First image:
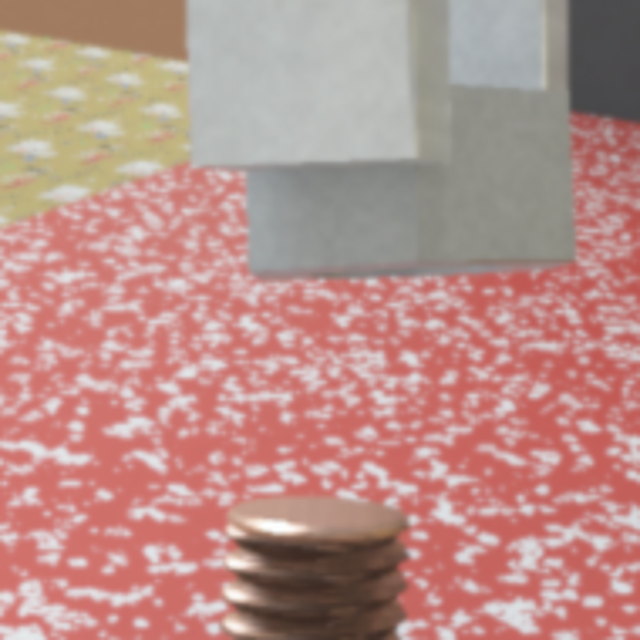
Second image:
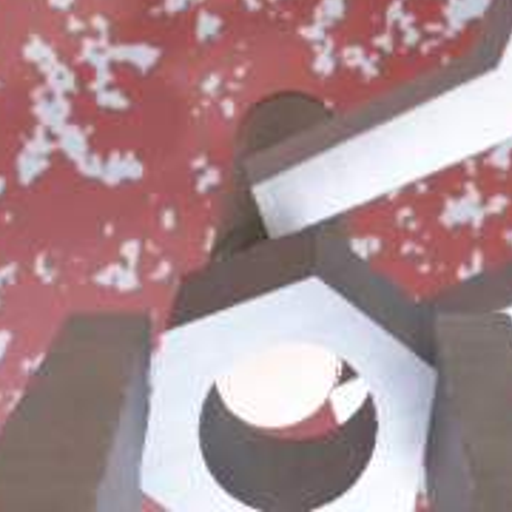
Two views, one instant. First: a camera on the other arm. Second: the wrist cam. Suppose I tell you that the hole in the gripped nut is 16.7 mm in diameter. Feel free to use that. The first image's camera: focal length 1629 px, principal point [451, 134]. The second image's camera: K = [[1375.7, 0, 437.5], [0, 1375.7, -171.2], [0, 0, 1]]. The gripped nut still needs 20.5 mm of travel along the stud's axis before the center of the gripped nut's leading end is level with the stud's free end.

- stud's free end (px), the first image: [319, 510]
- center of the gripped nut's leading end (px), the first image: [409, 272]
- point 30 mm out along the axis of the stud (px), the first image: [336, 156]
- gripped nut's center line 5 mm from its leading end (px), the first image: [407, 211]
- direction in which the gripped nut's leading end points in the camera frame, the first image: [0.04, 0.99, -0.12]
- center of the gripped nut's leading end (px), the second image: [294, 360]
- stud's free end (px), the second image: [274, 364]
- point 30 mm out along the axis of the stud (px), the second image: [267, 480]
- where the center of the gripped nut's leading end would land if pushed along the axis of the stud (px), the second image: [296, 296]
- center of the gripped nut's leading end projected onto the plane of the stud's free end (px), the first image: [397, 524]
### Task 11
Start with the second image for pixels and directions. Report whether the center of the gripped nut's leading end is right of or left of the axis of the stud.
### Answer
right
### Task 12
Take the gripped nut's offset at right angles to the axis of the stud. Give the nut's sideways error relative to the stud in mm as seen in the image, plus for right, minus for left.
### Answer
+2.1 mm
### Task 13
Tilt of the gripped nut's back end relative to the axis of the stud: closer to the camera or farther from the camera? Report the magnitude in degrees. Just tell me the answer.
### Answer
farther, 6 degrees
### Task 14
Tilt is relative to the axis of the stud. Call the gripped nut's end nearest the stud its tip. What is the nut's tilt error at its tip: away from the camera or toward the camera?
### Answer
The tip is off by 6° toward the camera.
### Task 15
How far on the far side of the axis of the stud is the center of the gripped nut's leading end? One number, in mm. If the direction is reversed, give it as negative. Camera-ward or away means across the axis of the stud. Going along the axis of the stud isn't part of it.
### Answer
-7.9
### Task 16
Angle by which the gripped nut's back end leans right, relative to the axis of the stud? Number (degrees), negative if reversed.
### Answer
-2
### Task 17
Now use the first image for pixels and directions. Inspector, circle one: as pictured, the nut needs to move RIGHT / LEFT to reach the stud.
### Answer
Left
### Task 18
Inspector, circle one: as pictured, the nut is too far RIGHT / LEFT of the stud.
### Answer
Right
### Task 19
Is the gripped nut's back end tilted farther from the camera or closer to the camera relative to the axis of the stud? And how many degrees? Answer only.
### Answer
farther, 4 degrees
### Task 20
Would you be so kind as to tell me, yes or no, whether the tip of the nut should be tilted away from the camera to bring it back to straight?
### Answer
Yes
